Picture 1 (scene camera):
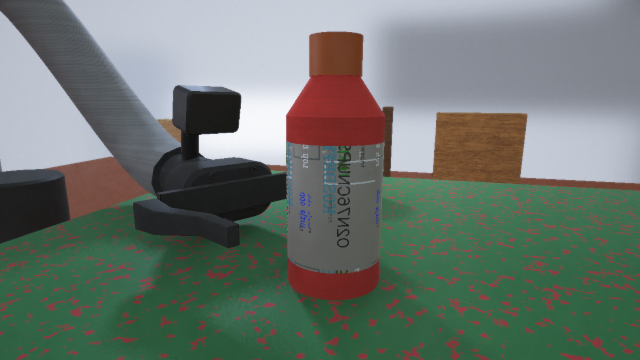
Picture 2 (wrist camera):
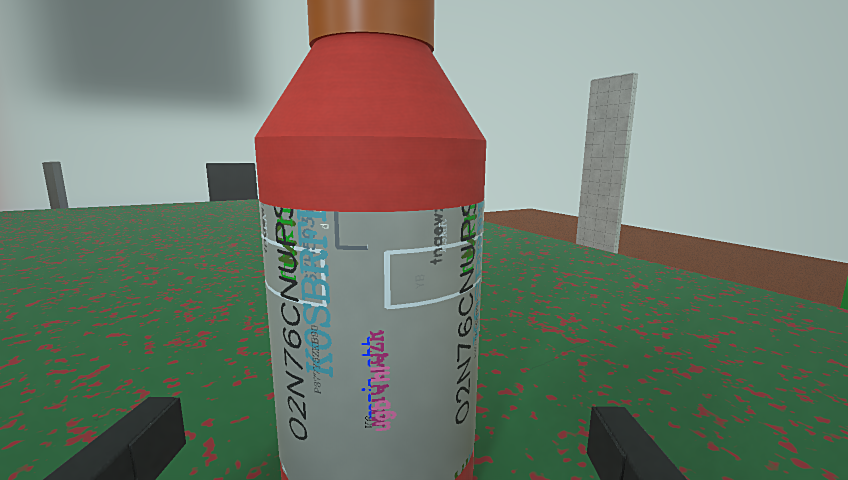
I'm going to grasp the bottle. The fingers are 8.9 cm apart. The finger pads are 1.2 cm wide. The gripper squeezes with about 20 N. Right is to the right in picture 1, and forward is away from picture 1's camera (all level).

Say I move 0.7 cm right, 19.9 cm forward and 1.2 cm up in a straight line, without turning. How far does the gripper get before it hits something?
About 6.3 cm
